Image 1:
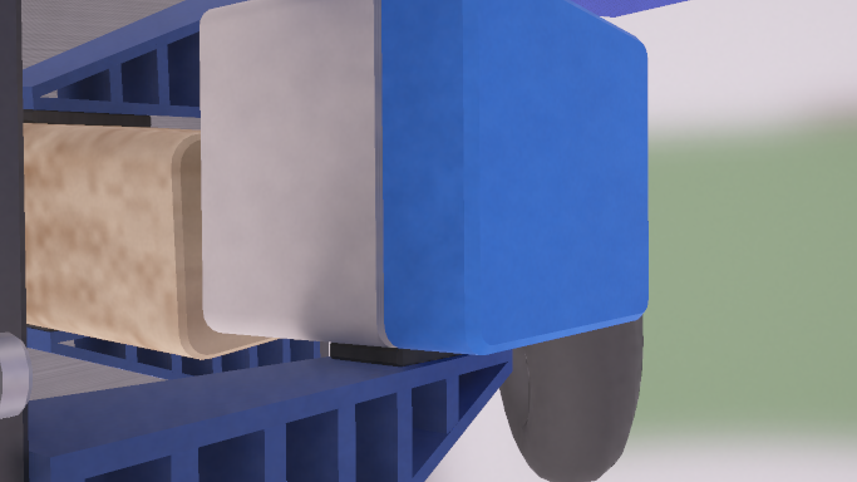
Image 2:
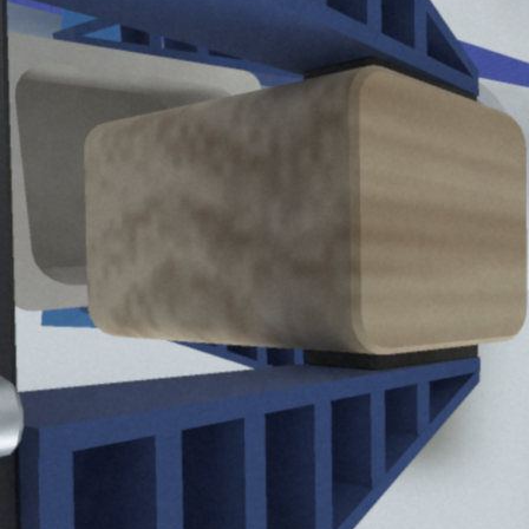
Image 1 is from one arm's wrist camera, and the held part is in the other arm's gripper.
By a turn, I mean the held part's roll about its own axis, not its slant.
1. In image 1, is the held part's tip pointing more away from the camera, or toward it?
Toward
